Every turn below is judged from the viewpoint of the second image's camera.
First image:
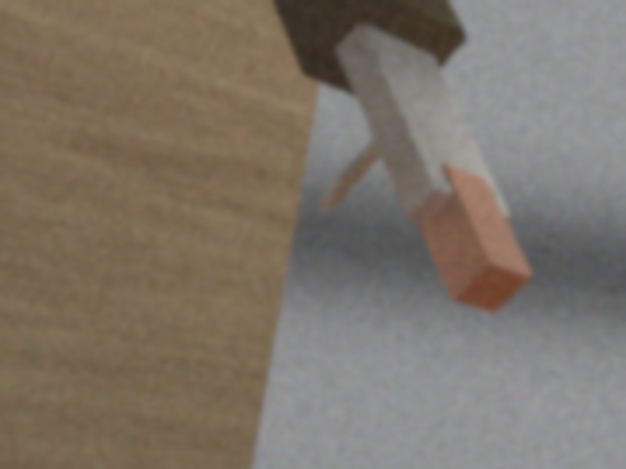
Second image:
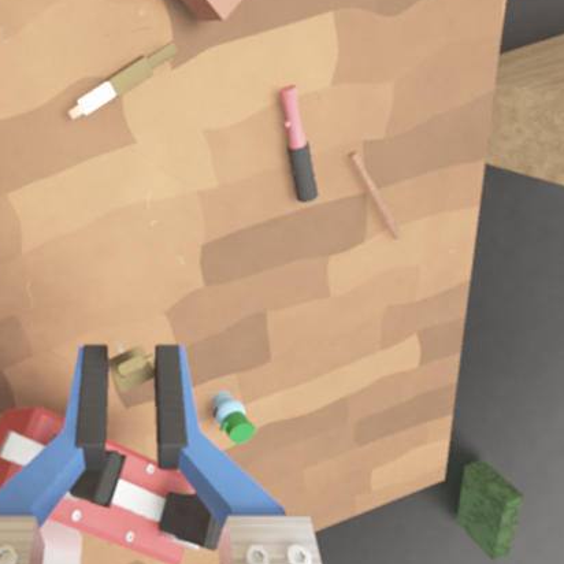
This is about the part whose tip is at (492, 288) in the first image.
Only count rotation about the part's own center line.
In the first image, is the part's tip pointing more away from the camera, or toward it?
Toward
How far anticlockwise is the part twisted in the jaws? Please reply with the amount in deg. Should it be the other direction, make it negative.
+25
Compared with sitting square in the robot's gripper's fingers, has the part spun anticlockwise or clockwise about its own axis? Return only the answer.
Anticlockwise
